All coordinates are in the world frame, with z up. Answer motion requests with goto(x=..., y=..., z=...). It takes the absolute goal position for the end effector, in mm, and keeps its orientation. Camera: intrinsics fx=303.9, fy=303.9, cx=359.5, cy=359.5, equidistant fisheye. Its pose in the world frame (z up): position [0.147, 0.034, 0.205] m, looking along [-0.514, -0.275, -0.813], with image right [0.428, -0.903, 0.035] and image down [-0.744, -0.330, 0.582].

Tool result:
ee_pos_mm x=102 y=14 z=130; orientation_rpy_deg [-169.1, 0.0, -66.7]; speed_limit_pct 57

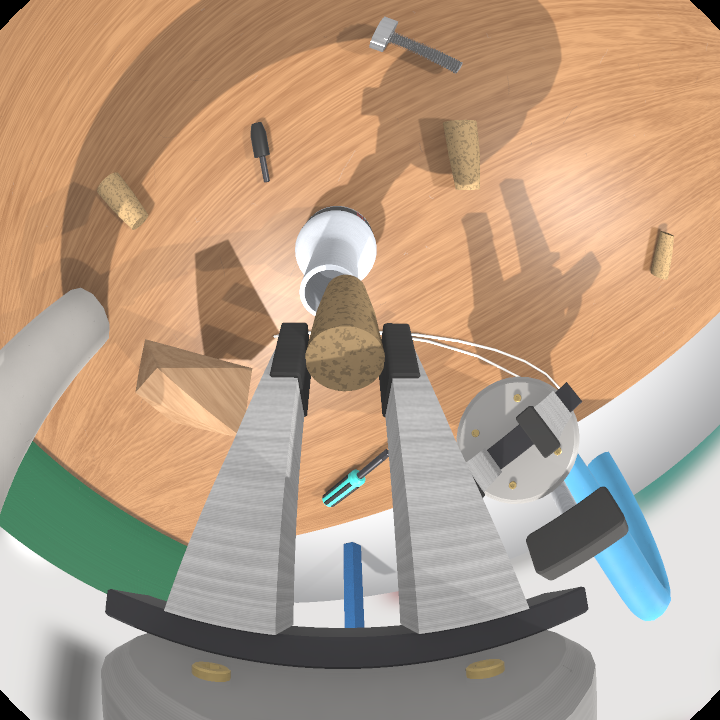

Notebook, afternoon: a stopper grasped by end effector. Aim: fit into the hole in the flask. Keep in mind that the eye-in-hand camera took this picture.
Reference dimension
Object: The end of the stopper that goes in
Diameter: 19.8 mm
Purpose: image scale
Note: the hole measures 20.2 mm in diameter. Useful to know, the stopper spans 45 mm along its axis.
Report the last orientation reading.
[-169.1, 0.0, -66.7]
